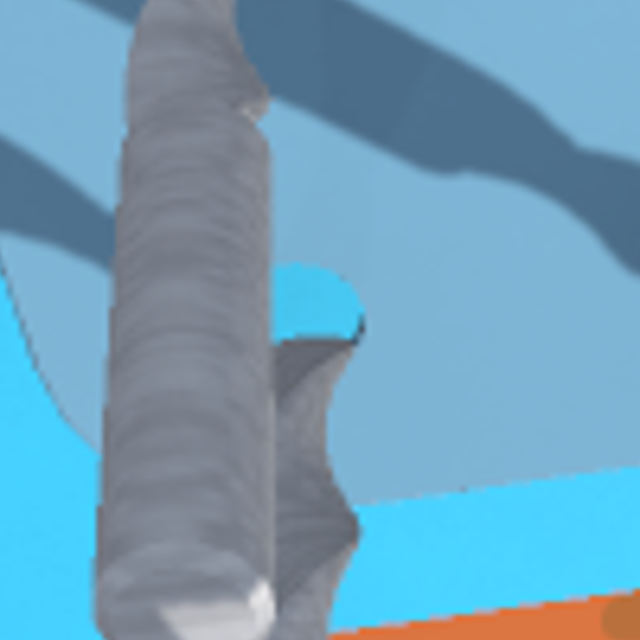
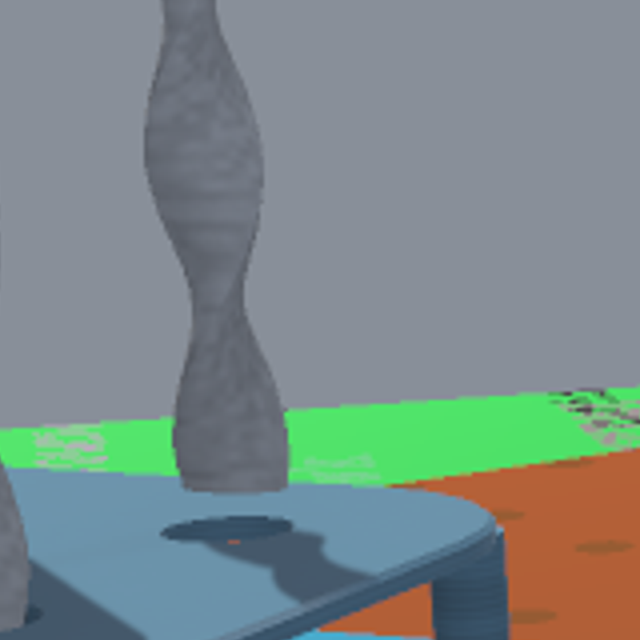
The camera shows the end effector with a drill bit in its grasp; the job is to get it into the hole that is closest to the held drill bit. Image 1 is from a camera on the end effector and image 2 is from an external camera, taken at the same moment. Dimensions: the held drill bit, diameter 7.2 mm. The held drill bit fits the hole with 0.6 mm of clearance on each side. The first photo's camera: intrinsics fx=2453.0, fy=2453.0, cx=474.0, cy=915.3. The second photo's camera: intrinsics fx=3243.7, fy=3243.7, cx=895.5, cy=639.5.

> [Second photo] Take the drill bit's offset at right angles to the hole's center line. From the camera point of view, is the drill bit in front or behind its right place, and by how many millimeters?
Behind, 1 mm
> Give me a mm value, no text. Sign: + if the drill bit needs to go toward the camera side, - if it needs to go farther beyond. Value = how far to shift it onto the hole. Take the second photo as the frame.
1
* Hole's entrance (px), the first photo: (297, 320)
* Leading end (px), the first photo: (298, 359)
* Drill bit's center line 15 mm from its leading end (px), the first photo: (299, 515)
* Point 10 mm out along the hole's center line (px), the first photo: (298, 425)
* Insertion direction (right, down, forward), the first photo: [-0.06, -0.77, 0.64]
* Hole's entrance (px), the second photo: (227, 529)
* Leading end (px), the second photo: (235, 487)
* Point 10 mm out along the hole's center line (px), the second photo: (215, 372)
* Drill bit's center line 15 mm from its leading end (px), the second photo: (212, 252)
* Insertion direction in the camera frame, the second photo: [0.03, 0.97, 0.23]
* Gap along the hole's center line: 2 mm
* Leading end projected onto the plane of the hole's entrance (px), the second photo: (238, 526)
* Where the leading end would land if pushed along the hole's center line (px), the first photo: (297, 334)
